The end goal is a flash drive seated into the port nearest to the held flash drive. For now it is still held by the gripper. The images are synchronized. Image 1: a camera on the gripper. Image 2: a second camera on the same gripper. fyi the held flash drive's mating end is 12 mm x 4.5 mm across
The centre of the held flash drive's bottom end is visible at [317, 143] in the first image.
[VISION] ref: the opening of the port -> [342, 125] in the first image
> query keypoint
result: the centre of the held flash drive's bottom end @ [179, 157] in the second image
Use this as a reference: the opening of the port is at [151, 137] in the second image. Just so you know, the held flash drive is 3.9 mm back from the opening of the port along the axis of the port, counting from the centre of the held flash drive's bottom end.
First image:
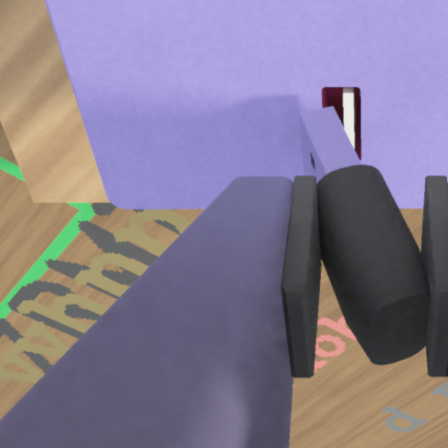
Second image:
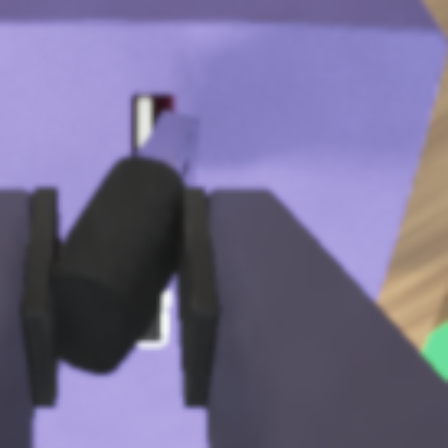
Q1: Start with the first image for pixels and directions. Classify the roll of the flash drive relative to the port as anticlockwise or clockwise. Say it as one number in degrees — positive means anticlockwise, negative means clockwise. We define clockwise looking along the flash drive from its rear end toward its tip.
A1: 0
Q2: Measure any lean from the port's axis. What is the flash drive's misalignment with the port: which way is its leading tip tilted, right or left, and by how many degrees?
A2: Left, 20 degrees
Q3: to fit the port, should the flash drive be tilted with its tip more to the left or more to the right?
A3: right
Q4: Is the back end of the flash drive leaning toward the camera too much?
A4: No
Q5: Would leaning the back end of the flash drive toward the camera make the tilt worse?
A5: No
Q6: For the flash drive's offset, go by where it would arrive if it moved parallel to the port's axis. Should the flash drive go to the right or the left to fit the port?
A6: It should go to the right.
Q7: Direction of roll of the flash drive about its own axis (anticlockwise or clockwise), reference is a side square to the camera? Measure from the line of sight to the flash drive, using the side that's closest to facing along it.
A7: clockwise
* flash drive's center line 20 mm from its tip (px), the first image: [368, 257]
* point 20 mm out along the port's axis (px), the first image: [337, 229]
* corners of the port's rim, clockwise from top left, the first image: [321, 86], [360, 86], [361, 161], [325, 162]
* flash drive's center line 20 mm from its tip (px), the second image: [122, 259]
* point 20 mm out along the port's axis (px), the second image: [157, 253]
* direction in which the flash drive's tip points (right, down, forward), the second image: [0.32, -0.53, 0.79]
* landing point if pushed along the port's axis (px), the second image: [177, 137]
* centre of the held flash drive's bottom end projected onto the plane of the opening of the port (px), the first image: [319, 125]
